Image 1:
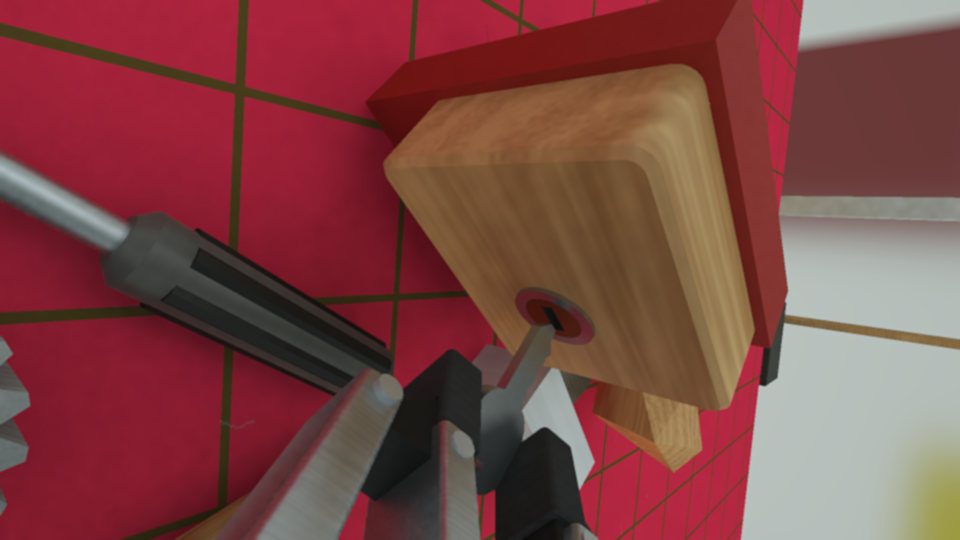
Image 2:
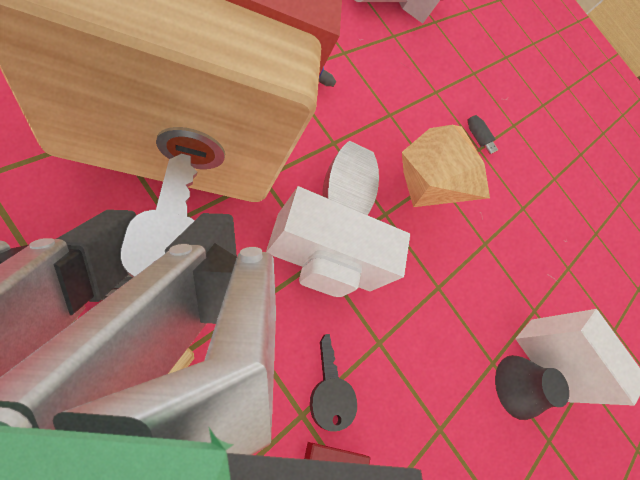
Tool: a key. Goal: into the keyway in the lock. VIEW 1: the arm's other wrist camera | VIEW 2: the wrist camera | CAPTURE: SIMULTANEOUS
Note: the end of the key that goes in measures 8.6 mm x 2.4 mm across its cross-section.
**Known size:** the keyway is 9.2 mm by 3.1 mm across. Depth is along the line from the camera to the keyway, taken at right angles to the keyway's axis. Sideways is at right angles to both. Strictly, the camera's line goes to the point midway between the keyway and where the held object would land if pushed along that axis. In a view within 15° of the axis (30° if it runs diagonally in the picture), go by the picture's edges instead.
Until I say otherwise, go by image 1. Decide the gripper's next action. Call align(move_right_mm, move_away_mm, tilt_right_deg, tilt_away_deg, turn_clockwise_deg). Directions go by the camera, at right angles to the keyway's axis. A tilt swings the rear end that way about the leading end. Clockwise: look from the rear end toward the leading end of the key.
align(-0.2, 1.4, 0, 0, 0)
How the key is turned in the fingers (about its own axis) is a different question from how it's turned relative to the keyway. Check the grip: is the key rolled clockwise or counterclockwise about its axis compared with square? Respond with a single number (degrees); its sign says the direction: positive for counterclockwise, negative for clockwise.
-25
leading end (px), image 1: [549, 326]
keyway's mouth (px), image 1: [553, 318]
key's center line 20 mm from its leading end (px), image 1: [508, 399]
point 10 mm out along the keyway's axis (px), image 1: [534, 352]
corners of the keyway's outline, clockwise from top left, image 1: [540, 305], [551, 307], [565, 331], [554, 329]
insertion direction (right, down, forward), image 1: [0.50, -0.74, 0.45]
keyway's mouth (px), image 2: [191, 151]
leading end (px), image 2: [185, 156]
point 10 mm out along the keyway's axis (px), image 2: [184, 179]
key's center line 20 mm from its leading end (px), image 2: [171, 216]
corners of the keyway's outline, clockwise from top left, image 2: [175, 144], [206, 152], [205, 157], [175, 149]
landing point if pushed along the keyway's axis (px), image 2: [187, 148]
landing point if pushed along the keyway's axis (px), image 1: [554, 316]
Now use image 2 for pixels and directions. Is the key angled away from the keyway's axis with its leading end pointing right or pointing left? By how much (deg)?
0°
